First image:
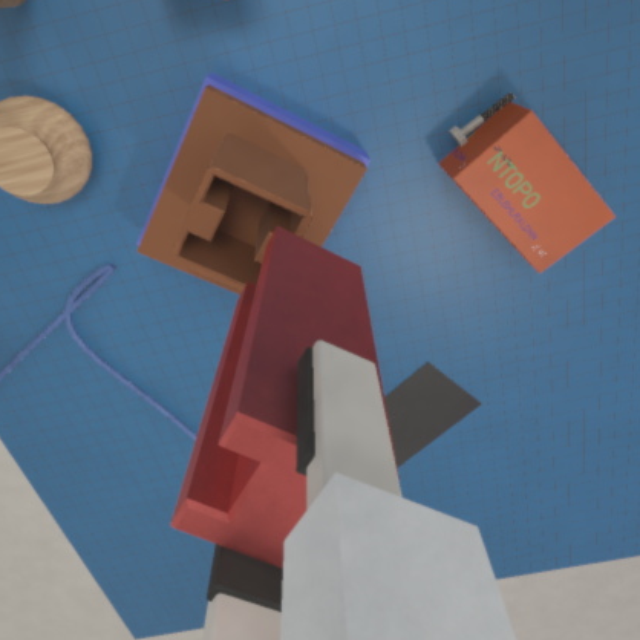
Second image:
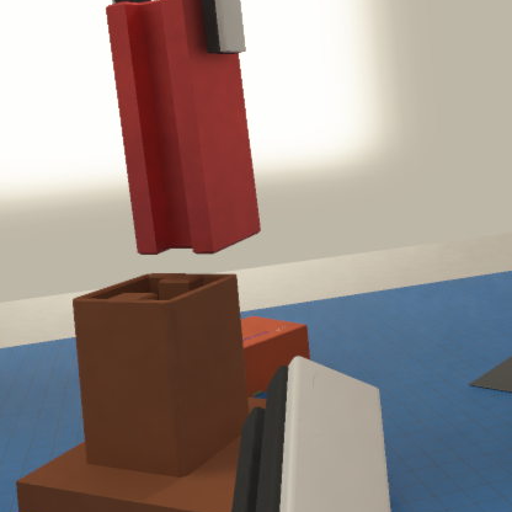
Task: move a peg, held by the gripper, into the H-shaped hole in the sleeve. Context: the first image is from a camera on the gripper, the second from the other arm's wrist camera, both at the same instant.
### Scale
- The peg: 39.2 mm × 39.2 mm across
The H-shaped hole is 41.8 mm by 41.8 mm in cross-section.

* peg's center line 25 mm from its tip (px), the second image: [194, 188]
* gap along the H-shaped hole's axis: 12 mm
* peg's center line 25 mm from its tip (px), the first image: [295, 312]
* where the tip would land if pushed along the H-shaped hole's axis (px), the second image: [203, 270]
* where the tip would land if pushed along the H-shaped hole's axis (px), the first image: [297, 268]
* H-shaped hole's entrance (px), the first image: [239, 237]
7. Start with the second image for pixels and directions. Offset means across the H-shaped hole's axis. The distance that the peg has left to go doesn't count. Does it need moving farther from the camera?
No.
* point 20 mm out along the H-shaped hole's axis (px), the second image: [153, 237]
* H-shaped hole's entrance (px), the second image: [157, 286]
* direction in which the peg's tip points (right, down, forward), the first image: [0.03, -0.39, 0.92]
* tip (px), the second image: [201, 243]
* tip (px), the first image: [298, 281]
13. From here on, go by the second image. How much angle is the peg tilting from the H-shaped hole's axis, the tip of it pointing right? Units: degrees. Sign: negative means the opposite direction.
+2
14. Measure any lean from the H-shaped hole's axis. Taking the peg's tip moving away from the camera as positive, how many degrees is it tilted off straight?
3°
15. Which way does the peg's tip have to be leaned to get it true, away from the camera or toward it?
Toward
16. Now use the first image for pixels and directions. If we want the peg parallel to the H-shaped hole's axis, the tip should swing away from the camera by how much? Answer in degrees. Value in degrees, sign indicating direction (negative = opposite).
-1
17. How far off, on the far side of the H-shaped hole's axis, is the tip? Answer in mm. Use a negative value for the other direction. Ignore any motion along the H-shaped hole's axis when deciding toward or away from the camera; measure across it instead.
+13
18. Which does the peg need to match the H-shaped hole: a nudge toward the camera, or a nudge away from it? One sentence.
It needs a nudge toward the camera.
